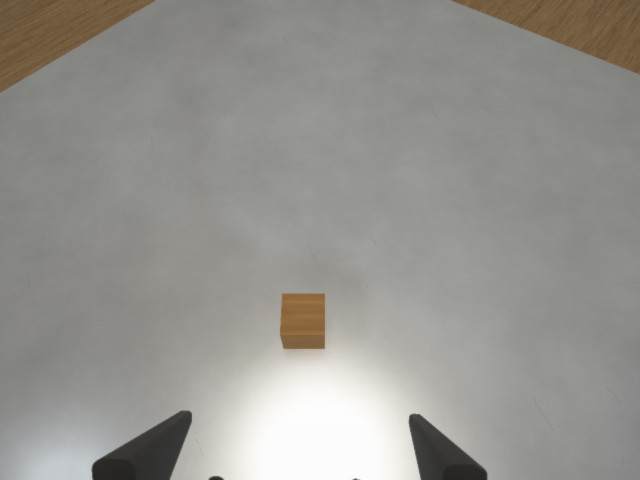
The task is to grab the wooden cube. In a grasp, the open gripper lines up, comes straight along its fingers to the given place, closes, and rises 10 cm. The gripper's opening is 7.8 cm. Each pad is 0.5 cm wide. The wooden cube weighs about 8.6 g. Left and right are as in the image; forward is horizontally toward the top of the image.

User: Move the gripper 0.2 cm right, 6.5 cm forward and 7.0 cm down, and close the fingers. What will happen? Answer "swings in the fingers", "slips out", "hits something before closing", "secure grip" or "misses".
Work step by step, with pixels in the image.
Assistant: Open fingertips: [245, 318] and [381, 319]
Their height above the table: 1.5 cm
Way in: clear.
The fingers overlap it by 1.4 cm from their tips.
Width at the pads: 2.4 cm
Once gripped, the pads press on it head-on.
Weight: about 8.6 g
Center of mass: [303, 321]
The pads can hold that.
Answer: secure grip

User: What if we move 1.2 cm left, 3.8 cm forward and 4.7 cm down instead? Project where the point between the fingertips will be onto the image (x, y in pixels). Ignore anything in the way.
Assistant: [282, 354]

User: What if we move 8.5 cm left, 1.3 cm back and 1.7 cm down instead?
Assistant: [77, 464]

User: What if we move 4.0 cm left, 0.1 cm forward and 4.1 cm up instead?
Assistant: [152, 389]
